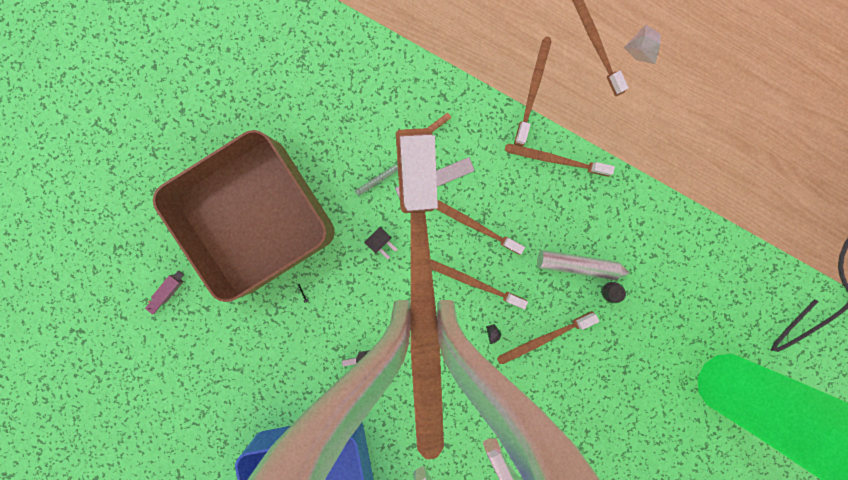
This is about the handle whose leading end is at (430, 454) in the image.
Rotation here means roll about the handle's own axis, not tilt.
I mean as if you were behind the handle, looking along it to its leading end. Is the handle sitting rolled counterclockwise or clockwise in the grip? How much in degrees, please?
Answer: 9 degrees counterclockwise

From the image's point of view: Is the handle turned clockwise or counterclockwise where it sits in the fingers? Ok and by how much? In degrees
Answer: 9 degrees counterclockwise
